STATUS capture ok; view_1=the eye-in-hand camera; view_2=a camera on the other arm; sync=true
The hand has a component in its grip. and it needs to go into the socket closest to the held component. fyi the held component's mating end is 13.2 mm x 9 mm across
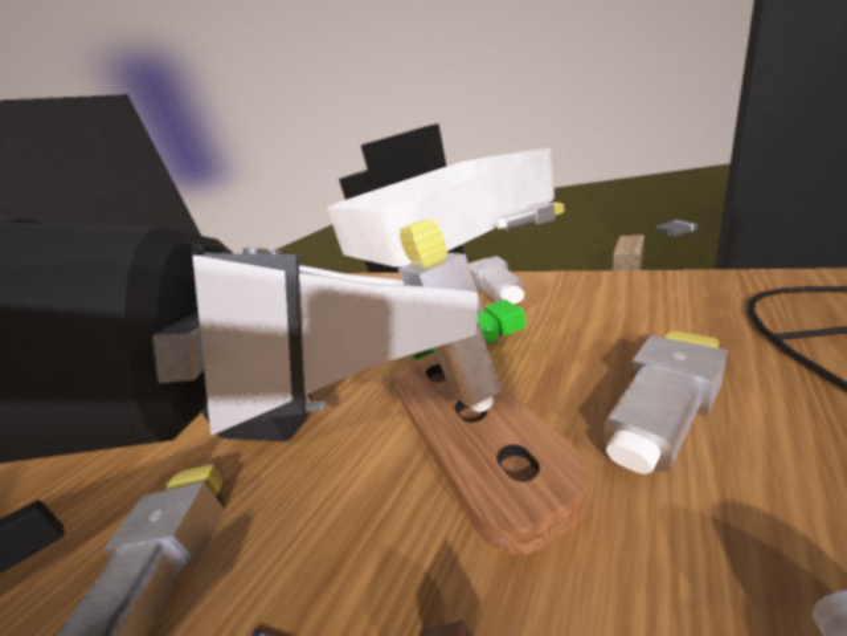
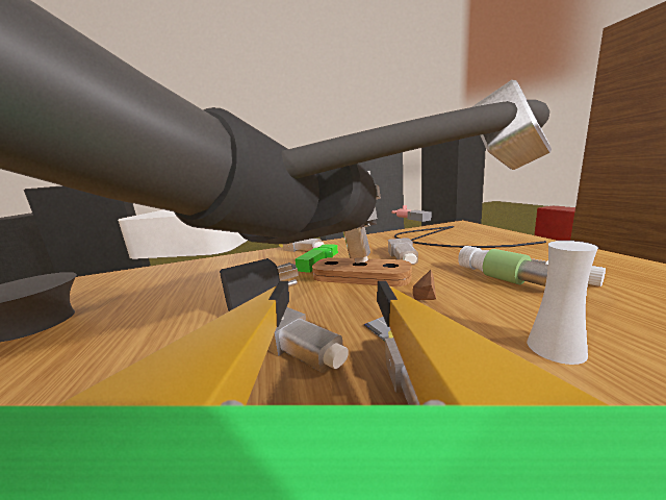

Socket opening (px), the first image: (470, 409)
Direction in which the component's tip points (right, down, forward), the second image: [0.25, 0.93, 0.27]
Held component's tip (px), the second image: (361, 260)
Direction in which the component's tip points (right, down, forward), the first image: [0.34, 0.88, 0.32]
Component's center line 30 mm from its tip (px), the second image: (354, 231)
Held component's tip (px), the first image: (479, 401)
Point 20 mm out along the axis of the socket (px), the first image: (461, 367)
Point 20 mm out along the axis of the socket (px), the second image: (358, 244)
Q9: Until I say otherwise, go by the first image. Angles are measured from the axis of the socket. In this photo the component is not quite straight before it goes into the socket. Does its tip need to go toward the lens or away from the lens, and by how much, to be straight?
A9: Away from the lens, 7°
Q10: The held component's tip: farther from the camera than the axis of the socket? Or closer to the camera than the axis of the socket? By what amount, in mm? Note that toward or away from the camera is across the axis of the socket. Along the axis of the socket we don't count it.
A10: Farther, 0.8 mm
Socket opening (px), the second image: (359, 264)
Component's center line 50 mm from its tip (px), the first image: (436, 283)
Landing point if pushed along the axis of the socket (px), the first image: (480, 405)
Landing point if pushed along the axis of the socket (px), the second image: (361, 262)
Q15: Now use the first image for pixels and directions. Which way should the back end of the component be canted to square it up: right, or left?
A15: It should be canted right.
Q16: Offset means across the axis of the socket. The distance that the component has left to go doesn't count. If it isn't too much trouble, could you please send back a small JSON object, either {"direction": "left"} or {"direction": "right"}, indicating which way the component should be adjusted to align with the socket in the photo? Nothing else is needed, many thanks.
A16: {"direction": "left"}
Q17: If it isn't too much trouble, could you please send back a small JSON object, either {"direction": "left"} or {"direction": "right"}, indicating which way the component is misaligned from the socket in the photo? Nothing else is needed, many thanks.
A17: {"direction": "right"}
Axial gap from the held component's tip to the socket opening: 2.0 mm
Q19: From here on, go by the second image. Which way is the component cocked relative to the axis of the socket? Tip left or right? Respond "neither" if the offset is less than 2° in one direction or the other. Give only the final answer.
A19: Right
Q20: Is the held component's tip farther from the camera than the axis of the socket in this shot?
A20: Yes
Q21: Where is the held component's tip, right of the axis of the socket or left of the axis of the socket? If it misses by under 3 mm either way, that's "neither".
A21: neither
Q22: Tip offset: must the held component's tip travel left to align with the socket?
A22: Yes
